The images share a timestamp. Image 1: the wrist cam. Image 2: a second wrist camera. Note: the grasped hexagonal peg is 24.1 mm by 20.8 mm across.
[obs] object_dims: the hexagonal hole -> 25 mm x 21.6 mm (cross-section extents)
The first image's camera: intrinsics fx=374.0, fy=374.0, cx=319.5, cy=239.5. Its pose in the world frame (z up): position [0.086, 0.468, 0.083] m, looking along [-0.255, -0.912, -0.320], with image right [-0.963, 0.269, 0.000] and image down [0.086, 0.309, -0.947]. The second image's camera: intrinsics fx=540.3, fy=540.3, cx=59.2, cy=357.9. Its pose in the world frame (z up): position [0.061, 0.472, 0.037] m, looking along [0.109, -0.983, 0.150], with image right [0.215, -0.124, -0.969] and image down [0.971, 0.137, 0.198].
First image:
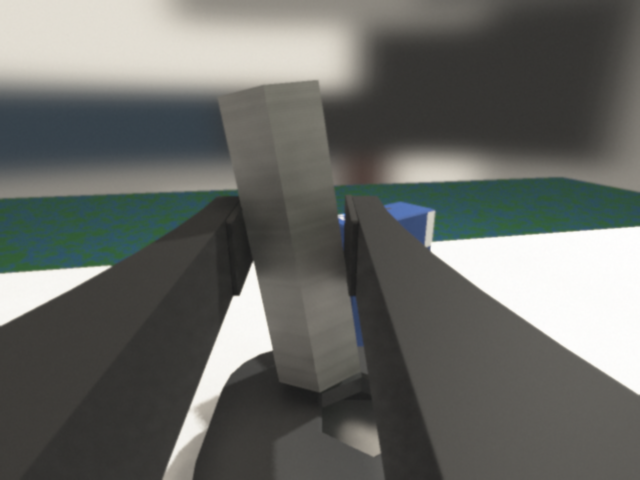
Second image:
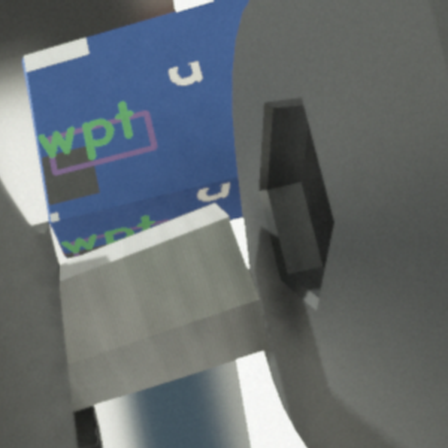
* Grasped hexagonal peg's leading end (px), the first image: [319, 362]
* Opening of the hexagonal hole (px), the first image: [367, 408]
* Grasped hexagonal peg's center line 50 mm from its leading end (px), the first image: [286, 176]
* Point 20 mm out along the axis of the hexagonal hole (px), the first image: [370, 337]
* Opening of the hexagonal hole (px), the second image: [289, 203]
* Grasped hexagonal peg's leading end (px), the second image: [240, 274]
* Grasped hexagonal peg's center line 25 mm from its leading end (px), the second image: [87, 329]
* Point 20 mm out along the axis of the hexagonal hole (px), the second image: [127, 241]
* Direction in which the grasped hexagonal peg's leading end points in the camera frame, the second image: [0.92, -0.32, -0.24]
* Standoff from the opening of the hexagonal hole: 4.1 mm
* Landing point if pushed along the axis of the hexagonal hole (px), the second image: [269, 268]
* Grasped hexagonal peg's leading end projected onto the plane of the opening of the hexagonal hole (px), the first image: [319, 375]
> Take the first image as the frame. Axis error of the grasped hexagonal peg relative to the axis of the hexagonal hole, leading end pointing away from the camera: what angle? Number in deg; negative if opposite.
-1.9
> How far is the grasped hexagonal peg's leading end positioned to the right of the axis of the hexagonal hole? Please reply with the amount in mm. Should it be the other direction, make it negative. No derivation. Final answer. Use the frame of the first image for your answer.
-12.2
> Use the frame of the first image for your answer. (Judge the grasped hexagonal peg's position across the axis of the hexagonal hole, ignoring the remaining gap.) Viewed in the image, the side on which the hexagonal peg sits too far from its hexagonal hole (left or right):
Left
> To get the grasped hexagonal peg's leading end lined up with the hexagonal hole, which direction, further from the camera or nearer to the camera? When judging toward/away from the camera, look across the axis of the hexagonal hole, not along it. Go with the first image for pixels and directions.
Nearer
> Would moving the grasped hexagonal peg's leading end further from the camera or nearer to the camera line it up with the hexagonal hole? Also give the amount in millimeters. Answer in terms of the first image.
Nearer, 11.4 mm
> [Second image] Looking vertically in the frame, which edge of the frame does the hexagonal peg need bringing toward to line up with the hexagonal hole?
The top edge
